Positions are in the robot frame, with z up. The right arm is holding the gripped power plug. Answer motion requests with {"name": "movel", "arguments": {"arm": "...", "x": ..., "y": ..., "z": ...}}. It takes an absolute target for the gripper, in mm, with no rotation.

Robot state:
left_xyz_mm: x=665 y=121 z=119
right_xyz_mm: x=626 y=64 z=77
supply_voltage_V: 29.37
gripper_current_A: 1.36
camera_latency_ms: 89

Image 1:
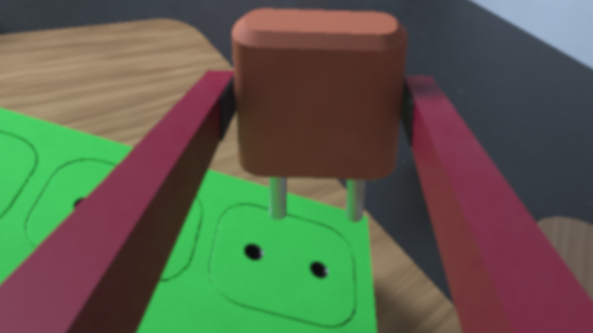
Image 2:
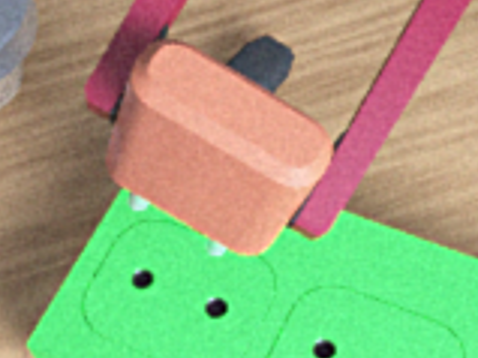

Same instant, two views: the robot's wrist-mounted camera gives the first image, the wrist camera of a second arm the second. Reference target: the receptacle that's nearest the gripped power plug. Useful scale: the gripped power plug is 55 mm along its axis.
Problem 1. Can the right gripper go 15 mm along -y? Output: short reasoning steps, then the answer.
Now at x=626 y=64 z=77
Move by x=0 y=-15 z=0
x: 626 + 0 = 626
y: 64 - 15 = 49
z: 77 + 0 = 77
Answer: {"name": "movel", "arguments": {"arm": "right", "x": 626, "y": 49, "z": 77}}

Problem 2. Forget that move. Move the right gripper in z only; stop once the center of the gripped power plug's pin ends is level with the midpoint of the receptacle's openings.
{"name": "movel", "arguments": {"arm": "right", "x": 626, "y": 64, "z": 54}}
